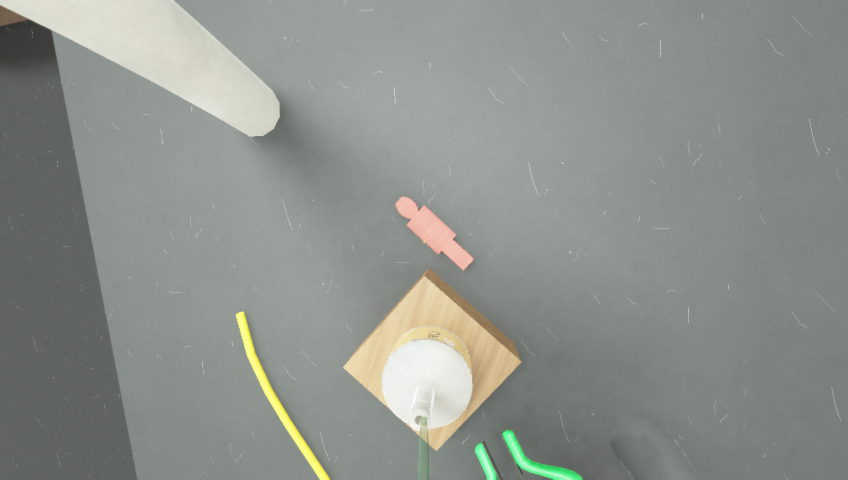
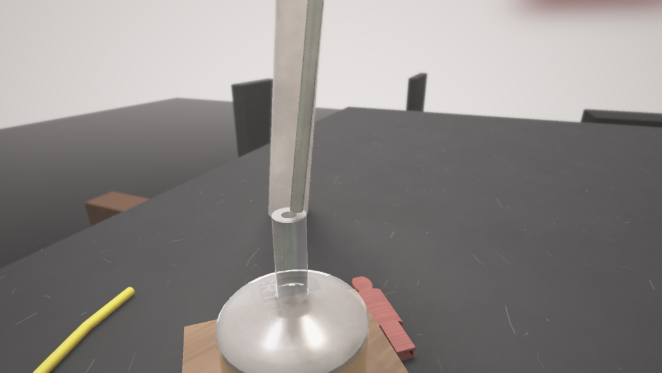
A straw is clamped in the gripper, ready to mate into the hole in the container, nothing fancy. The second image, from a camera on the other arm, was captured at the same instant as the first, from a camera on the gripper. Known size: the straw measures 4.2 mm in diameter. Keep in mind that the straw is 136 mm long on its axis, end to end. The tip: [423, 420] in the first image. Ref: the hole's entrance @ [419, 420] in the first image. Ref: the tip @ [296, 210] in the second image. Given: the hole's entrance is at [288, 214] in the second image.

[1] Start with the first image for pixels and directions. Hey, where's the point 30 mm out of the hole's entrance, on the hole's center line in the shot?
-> [412, 458]
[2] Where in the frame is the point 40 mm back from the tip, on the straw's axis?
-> [423, 468]
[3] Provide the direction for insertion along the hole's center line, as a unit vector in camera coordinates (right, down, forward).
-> [0.09, -0.07, 0.99]
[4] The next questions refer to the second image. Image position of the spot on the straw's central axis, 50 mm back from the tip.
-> [311, 40]
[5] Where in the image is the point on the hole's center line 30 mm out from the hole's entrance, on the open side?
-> [284, 121]
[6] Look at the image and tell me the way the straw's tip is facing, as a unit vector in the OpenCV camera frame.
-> [-0.12, 0.93, 0.36]
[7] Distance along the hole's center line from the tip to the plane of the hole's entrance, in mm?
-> 1.9 mm
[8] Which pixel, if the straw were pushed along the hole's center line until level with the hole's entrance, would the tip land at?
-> [296, 215]
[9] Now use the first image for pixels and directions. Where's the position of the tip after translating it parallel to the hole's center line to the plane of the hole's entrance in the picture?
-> [424, 418]
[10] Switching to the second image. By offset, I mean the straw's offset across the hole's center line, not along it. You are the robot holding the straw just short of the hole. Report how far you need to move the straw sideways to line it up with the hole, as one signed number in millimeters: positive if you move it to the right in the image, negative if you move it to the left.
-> -2.4 mm
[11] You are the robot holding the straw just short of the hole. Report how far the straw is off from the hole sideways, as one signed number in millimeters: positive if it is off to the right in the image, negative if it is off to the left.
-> +2.4 mm
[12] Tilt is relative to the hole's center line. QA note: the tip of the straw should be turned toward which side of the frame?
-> Right
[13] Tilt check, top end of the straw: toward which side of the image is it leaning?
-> Right
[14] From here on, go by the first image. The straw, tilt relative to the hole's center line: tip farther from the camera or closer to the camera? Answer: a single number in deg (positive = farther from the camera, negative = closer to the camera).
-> +5
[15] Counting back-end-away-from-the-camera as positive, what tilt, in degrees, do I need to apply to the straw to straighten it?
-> 5 degrees
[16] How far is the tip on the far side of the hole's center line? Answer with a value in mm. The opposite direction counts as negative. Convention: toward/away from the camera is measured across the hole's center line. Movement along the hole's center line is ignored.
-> -1.2
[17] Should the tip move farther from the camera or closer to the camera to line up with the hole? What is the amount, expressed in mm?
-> Farther, 1.2 mm
